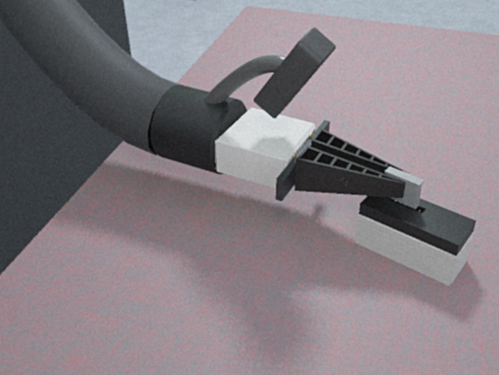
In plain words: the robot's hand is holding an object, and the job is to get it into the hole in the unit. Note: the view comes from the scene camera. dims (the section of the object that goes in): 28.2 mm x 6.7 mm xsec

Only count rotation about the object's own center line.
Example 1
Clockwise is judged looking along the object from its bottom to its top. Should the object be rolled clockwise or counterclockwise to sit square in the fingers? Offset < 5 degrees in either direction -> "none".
Clockwise
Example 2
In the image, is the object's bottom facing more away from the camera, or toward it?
Away
